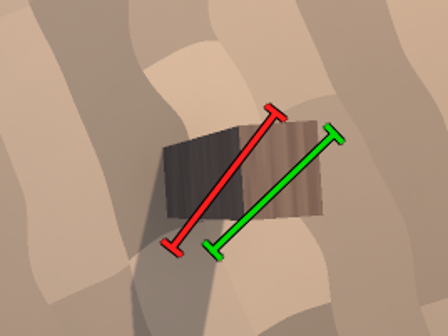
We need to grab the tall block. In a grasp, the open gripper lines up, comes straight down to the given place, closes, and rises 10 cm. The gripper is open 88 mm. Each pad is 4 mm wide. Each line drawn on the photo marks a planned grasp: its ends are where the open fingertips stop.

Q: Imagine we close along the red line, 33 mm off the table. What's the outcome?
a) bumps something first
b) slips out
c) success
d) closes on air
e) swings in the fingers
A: c
